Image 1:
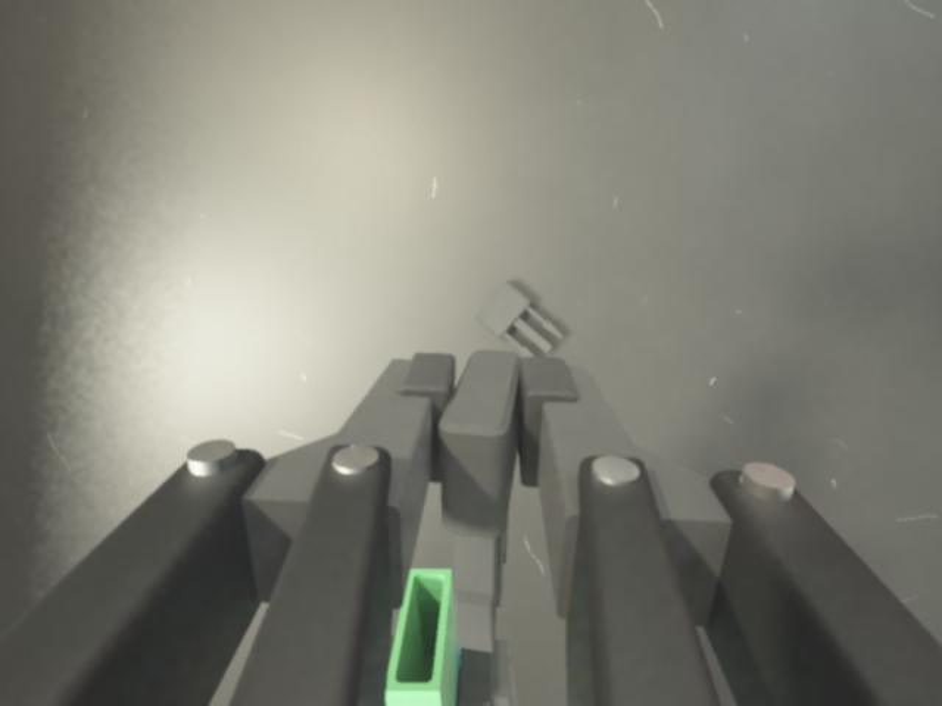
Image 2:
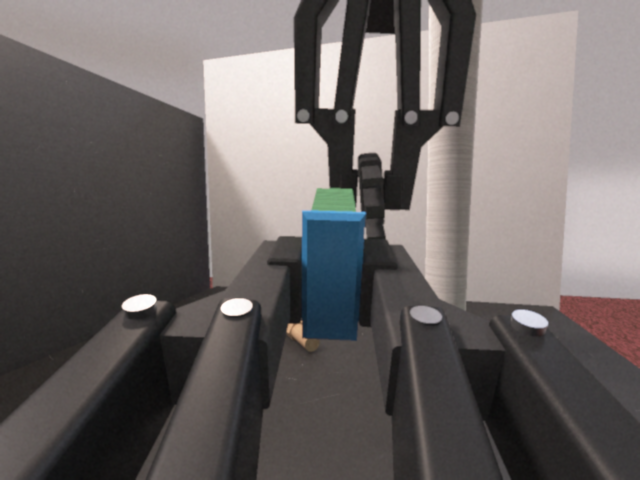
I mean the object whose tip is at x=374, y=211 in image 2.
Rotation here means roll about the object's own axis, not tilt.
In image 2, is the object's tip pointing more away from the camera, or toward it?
toward

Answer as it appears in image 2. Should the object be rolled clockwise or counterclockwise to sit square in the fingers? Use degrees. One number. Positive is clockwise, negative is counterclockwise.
7.2

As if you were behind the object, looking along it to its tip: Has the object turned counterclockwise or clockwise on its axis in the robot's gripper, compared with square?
clockwise

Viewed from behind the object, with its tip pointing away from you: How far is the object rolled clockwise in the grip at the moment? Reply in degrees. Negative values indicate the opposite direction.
7.2

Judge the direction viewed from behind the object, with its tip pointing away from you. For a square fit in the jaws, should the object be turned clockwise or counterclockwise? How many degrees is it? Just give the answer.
counterclockwise, 7.2 deg
